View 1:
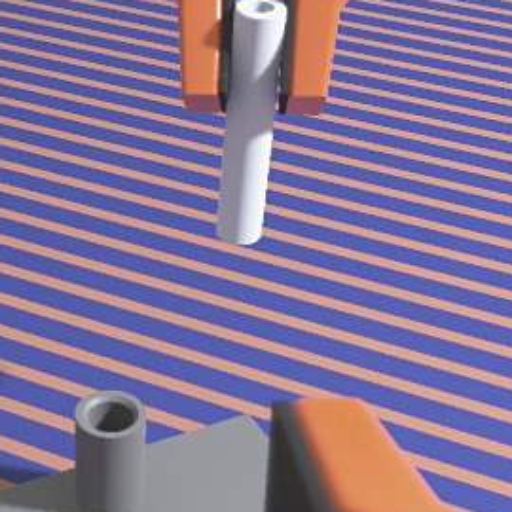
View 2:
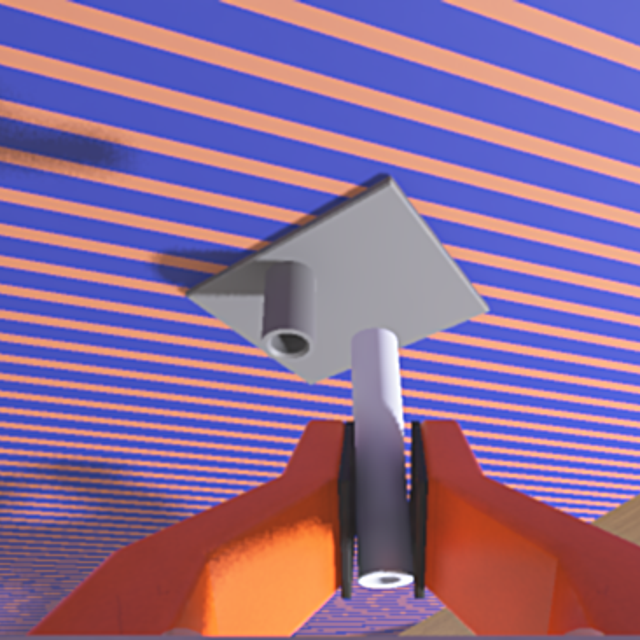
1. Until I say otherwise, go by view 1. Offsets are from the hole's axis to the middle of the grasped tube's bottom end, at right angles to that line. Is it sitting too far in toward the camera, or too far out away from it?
Too far out away from it

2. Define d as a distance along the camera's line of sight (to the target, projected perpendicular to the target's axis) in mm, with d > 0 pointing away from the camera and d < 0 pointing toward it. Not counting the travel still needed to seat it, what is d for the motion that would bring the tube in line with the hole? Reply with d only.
-35.5

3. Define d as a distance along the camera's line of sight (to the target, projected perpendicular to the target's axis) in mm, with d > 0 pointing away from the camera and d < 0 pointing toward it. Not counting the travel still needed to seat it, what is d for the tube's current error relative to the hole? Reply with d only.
35.5

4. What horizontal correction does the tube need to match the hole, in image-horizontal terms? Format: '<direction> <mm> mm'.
left 26.8 mm

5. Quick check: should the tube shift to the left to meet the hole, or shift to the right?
It should shift to the left.
